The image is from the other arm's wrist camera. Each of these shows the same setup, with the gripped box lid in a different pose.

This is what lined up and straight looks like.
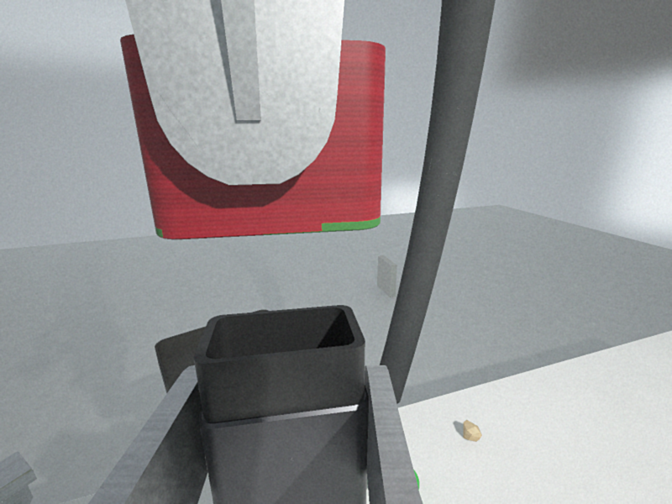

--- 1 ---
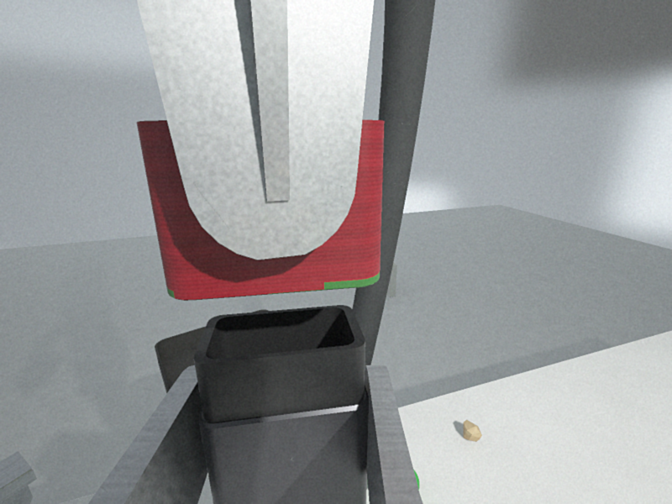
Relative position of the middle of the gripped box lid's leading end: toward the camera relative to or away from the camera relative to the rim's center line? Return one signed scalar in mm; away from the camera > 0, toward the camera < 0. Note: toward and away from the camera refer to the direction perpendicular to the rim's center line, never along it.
-0.1
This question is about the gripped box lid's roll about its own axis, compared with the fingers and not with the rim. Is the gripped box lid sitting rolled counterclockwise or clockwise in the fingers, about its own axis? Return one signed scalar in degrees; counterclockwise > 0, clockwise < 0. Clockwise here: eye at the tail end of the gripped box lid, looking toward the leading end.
-9.4
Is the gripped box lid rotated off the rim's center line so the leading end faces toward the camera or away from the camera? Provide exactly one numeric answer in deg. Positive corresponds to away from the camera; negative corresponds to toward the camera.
-0.4
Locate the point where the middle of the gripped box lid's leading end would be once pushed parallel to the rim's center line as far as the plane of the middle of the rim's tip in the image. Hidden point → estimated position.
(282, 330)
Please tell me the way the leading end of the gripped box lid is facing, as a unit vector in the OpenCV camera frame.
[0.01, 0.95, 0.31]

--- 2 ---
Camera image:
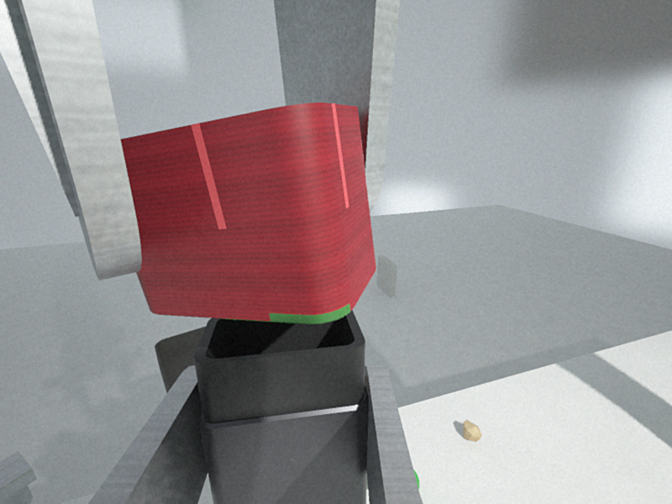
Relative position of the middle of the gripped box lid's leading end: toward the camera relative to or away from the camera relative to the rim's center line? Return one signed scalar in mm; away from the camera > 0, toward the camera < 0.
-6.8
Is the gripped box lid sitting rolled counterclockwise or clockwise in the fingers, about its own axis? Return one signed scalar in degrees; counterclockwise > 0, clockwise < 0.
30.8
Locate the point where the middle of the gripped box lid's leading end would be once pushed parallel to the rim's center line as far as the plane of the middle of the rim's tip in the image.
(271, 350)
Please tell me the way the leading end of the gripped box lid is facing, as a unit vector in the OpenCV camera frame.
[0.14, 0.94, 0.32]

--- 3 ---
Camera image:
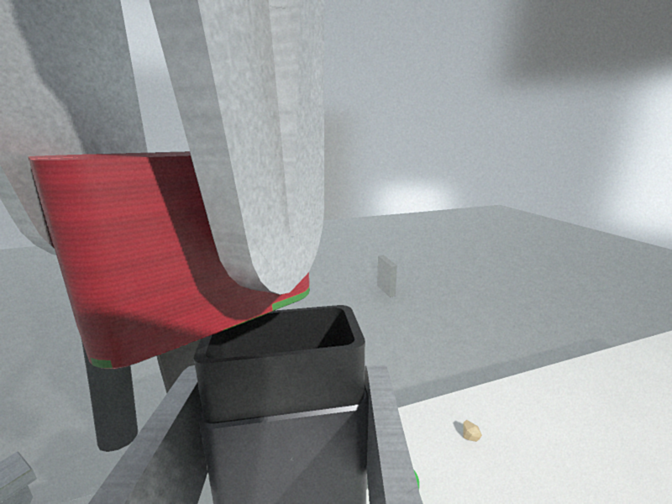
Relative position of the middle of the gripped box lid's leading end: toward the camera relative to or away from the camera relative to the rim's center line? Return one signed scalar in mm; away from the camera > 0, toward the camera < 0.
-1.6
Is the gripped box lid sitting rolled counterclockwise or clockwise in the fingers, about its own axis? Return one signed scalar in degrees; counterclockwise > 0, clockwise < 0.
-27.4
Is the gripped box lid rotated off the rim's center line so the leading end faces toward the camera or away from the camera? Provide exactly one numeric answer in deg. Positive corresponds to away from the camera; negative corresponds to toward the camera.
0.0
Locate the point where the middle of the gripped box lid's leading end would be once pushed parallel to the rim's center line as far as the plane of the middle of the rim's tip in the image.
(210, 346)
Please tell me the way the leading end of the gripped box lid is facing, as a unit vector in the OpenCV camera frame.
[0.01, 0.95, 0.32]

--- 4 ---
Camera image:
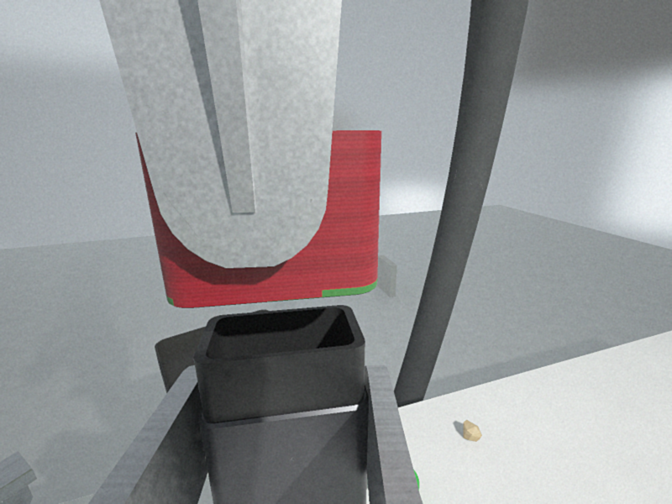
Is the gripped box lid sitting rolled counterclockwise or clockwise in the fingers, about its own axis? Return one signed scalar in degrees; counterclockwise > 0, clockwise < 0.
4.6
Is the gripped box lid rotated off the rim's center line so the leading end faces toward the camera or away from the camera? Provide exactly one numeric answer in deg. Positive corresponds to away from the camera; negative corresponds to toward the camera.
0.2
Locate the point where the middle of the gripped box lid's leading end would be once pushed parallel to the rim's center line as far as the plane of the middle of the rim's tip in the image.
(281, 329)
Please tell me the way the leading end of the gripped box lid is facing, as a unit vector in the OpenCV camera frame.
[0.01, 0.95, 0.32]

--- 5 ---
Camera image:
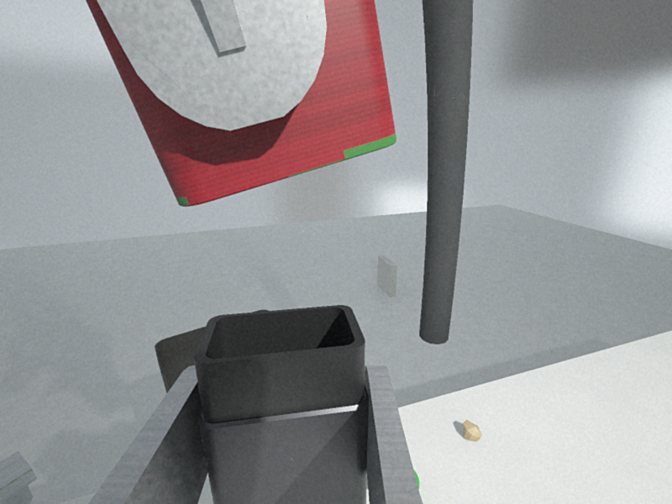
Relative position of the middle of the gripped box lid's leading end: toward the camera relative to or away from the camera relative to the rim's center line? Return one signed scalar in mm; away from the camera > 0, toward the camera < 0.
0.3
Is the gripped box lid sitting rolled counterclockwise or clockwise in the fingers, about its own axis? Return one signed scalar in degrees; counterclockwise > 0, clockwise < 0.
7.8
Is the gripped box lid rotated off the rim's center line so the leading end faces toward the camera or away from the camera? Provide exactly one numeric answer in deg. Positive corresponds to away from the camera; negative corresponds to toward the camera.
4.3
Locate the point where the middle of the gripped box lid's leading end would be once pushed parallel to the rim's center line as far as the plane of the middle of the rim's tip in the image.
(296, 327)
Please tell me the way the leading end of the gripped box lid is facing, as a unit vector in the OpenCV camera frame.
[0.23, 0.88, 0.41]

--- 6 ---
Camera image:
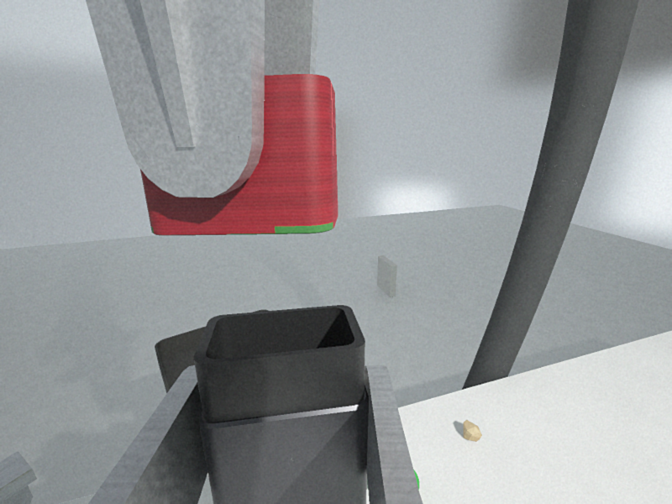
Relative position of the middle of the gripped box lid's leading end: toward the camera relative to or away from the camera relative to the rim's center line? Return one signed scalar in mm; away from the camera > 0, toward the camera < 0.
11.8
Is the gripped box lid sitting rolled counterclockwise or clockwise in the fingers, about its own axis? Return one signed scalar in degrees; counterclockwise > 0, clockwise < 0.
7.8
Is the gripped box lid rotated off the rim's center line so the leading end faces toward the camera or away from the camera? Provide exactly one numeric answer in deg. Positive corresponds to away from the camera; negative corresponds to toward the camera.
-2.5
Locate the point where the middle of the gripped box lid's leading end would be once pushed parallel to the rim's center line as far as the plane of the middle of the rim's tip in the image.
(260, 306)
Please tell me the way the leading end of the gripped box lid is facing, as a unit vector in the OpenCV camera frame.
[0.03, 0.96, 0.28]

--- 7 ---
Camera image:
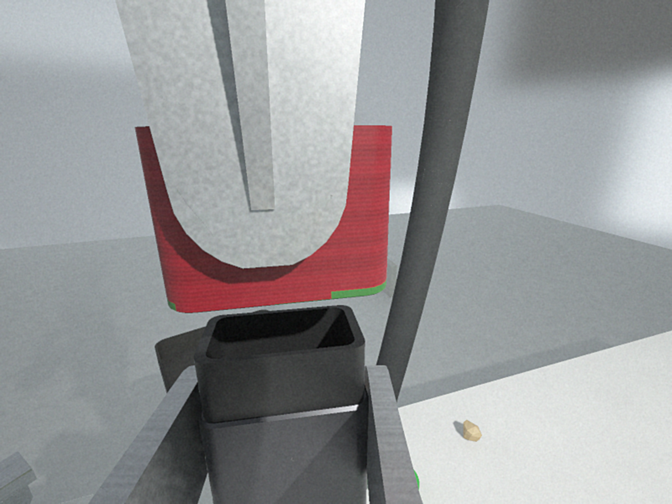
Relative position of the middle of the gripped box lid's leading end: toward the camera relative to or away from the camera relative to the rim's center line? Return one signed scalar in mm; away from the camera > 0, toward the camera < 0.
-2.5
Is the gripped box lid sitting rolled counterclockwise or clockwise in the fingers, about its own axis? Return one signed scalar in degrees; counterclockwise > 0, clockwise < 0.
0.8
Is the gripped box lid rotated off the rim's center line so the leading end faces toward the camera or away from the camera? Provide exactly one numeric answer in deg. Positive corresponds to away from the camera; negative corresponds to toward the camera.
0.0
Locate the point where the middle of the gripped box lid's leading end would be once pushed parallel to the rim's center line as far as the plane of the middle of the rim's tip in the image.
(285, 335)
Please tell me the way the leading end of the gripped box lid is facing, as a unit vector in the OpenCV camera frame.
[0.01, 0.95, 0.32]
